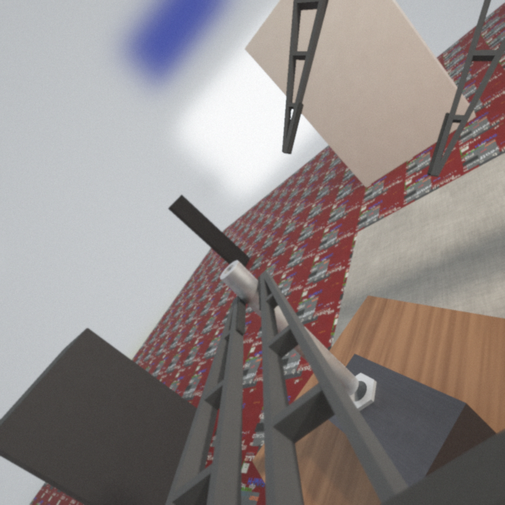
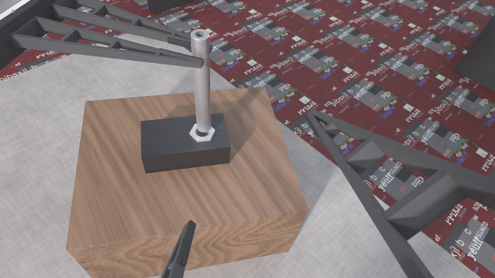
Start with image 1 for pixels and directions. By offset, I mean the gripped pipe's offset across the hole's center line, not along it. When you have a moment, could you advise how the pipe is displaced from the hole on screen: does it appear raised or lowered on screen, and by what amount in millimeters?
Lowered, 1.0 mm
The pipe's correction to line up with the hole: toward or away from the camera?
Toward
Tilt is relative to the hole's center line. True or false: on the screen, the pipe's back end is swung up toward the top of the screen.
True
